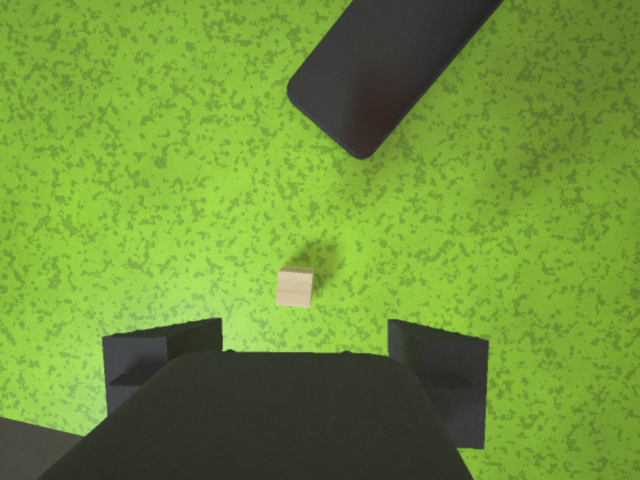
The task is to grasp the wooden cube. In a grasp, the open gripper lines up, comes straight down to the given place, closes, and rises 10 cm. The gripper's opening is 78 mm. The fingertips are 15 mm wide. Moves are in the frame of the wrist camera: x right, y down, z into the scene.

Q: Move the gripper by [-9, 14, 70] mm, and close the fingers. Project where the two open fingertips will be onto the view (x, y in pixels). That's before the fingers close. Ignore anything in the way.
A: [244, 320] and [351, 321]

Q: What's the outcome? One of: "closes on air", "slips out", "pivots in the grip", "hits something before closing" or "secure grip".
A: closes on air

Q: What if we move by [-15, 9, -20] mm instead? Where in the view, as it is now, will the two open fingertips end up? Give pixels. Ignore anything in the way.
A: [167, 370] and [361, 373]

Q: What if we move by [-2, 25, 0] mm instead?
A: [218, 386] and [383, 389]
